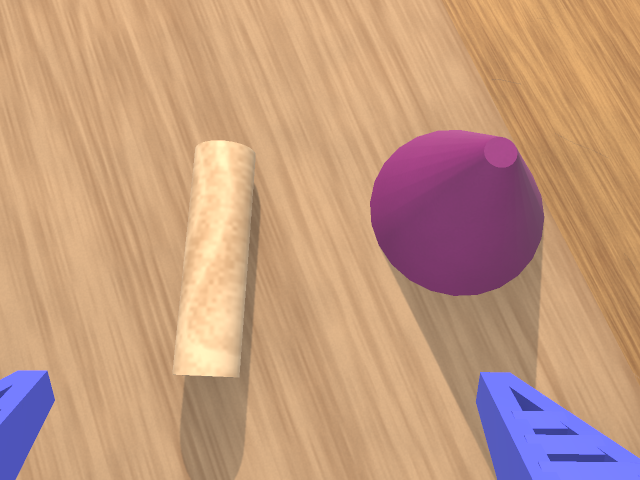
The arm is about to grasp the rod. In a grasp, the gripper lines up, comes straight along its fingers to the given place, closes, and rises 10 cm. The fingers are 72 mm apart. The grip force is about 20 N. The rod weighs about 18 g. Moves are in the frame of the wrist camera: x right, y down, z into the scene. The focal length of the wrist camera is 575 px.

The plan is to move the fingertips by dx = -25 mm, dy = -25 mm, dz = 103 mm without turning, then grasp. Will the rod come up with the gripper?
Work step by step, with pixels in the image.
Open fingertips: (117, 239) and (324, 240)
Their height above the table: 12 mm
Way in: clear.
The fingers overlap it by 16 mm from their tips.
Width at the pads: 21 mm
Once gripped, the pads press on it head-on.
Weight: about 18 g
Center of mass: (216, 259)
The pads can hold that.
Answer: Yes
